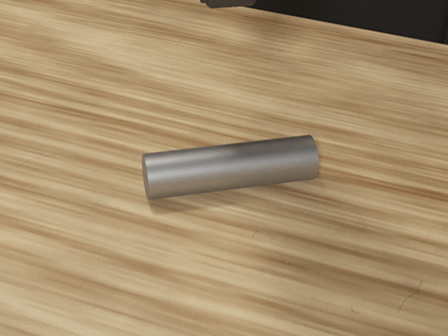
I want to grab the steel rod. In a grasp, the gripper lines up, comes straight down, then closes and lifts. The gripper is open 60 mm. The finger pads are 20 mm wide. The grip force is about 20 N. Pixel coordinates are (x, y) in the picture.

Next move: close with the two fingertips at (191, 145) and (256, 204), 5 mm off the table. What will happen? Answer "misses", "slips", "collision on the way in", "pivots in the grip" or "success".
success
